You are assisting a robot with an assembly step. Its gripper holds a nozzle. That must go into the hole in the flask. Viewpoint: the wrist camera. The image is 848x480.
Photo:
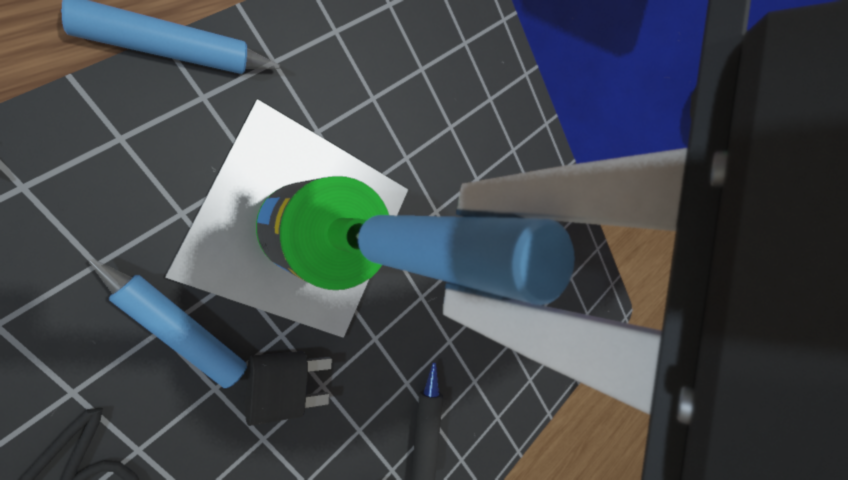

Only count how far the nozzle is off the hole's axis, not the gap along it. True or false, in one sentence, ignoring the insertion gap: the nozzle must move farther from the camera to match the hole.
True, it must move farther from the camera.
